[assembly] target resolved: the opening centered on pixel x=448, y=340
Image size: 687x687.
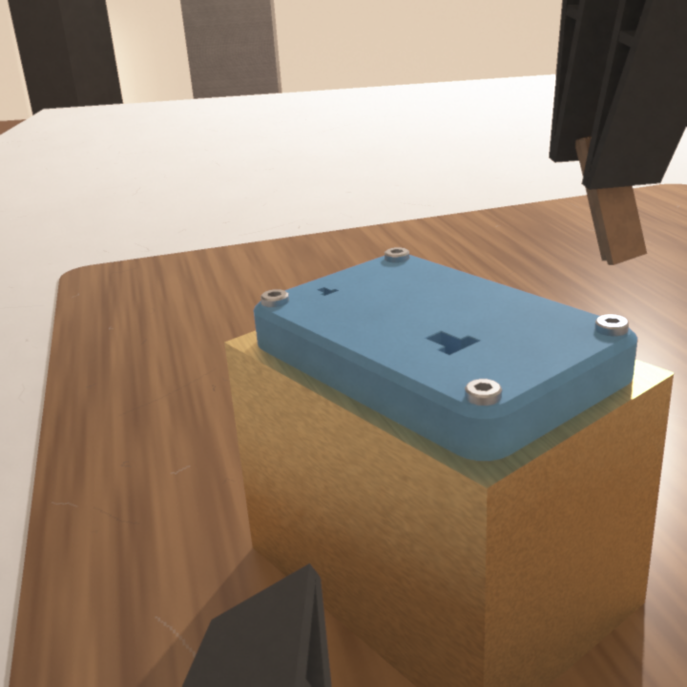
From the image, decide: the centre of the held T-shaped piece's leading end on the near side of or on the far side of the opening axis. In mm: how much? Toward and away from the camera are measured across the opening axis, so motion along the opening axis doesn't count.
far side, 14.2 mm
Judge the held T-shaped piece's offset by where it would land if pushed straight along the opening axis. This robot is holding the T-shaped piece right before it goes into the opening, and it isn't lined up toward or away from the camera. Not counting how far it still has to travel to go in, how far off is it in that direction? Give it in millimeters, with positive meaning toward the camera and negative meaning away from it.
-14.2 mm
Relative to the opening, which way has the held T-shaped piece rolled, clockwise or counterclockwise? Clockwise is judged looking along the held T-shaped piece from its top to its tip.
clockwise
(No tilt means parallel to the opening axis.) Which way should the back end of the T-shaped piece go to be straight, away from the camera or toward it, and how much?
Toward the camera, 10.5 degrees.
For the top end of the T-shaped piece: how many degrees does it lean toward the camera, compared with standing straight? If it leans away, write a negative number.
-10.5°
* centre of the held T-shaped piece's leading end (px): (619,258)
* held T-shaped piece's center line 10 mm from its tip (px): (608,210)
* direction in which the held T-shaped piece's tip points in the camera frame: [0.28, 0.94, 0.20]
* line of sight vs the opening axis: 64.3°
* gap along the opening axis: 12.7 mm
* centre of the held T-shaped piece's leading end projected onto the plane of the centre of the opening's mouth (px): (614,317)
